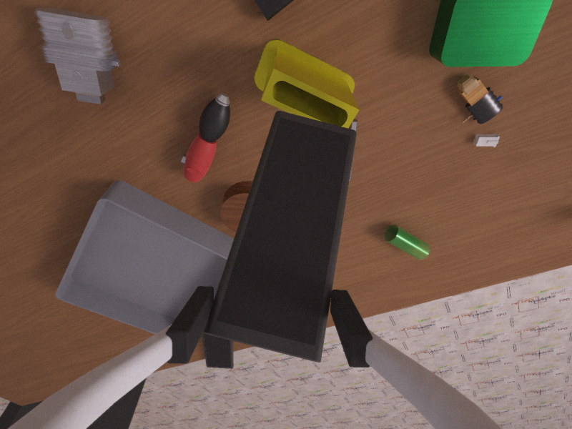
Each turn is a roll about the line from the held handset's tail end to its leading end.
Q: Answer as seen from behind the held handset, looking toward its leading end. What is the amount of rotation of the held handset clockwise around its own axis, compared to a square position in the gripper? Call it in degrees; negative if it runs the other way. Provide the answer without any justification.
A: 5

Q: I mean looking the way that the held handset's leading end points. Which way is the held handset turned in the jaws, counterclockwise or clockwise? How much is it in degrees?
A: 5 deg clockwise

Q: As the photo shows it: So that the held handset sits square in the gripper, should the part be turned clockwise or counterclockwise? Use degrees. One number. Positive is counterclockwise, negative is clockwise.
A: 5

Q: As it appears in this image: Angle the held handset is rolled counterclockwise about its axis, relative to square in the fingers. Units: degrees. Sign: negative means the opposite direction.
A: -5
